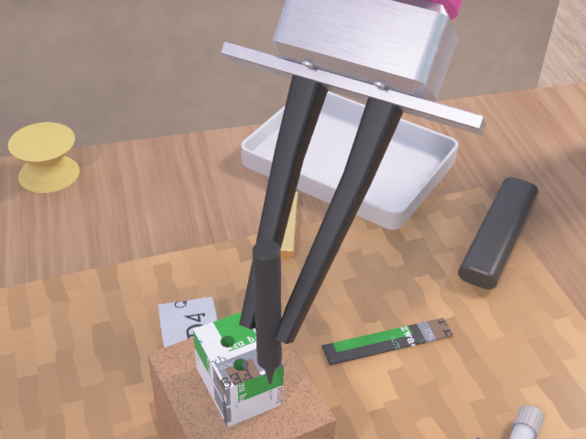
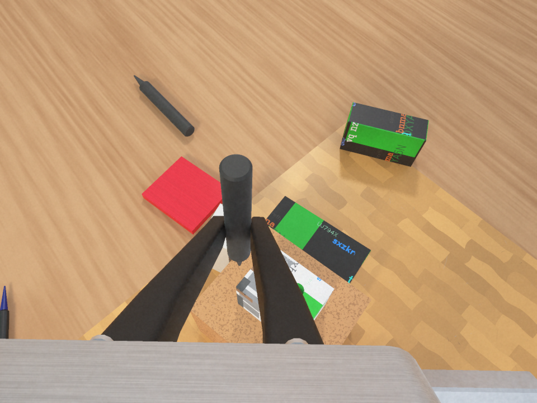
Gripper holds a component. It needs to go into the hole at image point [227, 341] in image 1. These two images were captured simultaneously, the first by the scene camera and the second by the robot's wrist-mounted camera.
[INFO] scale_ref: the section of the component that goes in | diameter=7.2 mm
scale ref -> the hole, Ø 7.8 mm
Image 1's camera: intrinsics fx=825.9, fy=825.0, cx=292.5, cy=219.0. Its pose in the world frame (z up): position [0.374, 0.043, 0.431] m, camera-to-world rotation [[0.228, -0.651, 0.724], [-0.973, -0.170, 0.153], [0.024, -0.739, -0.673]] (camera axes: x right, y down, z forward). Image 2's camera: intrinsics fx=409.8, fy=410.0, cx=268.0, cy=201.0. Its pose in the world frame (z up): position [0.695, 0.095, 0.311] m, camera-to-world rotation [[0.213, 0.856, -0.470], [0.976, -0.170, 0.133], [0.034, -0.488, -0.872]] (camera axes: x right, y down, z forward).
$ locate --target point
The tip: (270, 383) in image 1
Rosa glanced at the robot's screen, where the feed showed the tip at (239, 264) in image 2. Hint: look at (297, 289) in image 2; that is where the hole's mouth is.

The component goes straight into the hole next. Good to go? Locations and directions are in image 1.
Not yet. Move the component 21.0 mm to the left and 27.3 mm away from the viewer. Then slide it straight in.
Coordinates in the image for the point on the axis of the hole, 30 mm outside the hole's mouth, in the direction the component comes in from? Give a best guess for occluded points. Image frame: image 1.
(225, 302)
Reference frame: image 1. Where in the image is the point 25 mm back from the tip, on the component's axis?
(269, 351)
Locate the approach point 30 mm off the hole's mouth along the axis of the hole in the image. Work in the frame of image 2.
(302, 271)
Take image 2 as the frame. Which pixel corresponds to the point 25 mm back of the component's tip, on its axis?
(238, 246)
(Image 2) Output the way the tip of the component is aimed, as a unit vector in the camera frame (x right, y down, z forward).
[-0.05, 0.50, 0.86]
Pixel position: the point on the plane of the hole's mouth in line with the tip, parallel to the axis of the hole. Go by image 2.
(239, 264)
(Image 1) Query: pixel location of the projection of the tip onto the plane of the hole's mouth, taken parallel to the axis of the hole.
(270, 383)
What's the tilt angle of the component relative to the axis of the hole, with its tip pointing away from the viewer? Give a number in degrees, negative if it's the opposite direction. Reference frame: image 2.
-1
